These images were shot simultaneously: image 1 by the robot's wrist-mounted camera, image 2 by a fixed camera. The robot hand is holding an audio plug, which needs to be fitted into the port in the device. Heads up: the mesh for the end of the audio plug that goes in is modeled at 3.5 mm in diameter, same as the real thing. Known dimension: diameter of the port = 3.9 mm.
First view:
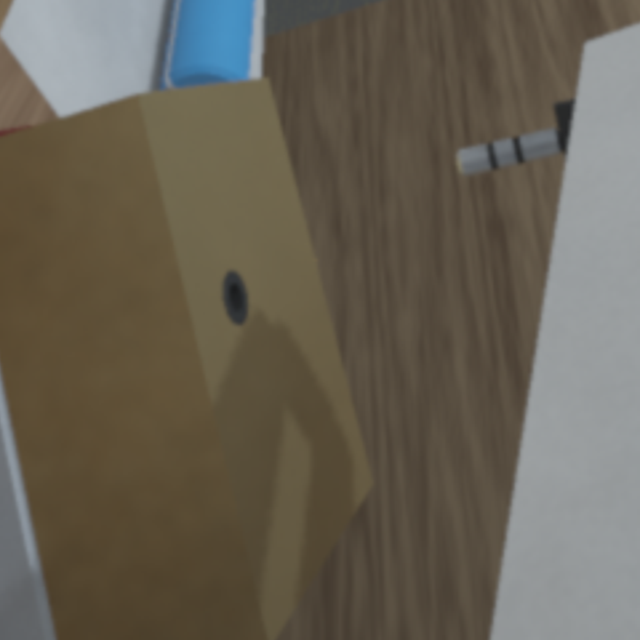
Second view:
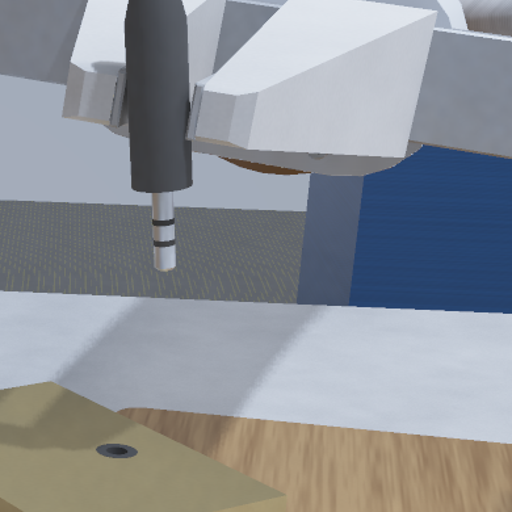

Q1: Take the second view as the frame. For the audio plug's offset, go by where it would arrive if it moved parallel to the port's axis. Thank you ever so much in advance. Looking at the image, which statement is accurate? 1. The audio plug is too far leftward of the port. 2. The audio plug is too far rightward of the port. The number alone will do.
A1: 2

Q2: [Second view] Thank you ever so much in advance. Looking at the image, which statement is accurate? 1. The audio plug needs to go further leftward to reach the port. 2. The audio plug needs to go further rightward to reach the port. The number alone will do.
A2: 1

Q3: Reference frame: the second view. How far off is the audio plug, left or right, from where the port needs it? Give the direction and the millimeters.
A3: 5.8 mm right

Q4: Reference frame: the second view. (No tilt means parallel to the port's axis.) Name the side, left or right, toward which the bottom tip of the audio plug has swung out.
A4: right

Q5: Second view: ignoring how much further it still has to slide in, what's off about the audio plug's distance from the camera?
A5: it's too close

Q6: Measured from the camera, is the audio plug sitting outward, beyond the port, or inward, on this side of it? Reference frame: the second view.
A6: Inward

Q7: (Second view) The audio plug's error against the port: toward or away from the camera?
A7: Toward
